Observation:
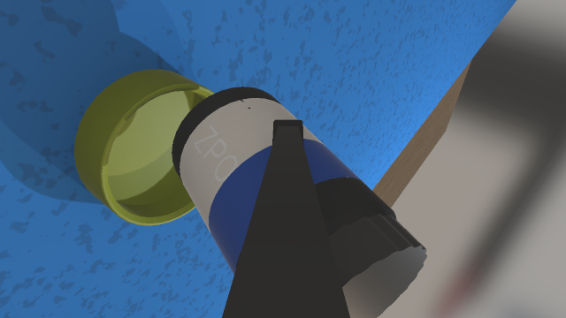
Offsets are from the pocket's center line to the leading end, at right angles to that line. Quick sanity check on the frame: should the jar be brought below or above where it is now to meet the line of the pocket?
Below

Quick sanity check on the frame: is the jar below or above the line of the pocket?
Above

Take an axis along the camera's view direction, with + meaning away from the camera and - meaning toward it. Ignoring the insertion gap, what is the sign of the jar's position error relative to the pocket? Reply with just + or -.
+

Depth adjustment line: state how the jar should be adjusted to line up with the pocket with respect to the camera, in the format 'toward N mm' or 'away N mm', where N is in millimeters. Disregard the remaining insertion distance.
toward 3.9 mm

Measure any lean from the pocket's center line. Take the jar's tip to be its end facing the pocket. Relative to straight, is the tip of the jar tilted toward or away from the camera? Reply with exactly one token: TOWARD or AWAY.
AWAY

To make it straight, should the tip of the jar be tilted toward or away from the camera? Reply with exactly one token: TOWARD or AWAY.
TOWARD

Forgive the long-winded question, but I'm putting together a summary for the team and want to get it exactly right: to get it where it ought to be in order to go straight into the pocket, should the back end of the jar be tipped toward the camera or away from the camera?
Away

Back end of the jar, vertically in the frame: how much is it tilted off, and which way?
16°, down

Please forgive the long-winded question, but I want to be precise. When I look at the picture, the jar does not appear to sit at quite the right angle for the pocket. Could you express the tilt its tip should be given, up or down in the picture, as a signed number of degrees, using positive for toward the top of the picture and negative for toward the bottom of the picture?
-16°

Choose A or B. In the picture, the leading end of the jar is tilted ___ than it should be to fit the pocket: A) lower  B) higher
B
